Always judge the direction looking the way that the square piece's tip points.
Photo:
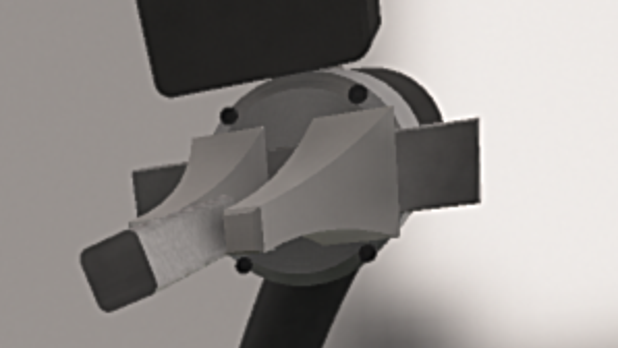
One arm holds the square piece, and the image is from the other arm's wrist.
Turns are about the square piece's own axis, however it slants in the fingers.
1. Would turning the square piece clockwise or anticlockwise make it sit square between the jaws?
anticlockwise
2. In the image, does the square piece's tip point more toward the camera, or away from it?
toward
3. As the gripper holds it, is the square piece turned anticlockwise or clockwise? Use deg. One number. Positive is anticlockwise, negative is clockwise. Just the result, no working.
-16
